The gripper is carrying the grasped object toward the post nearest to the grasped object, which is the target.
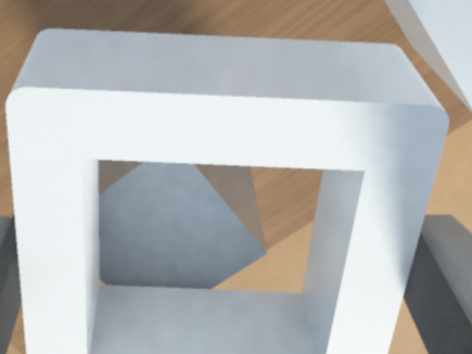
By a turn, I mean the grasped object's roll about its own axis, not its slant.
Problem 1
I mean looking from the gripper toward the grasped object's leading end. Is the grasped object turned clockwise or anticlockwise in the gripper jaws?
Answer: Clockwise
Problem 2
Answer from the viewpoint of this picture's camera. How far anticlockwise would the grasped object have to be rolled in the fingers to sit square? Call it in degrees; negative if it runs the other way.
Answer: 3
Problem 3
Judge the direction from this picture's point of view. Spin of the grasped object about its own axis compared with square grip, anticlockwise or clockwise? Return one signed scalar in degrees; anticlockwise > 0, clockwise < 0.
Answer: -3
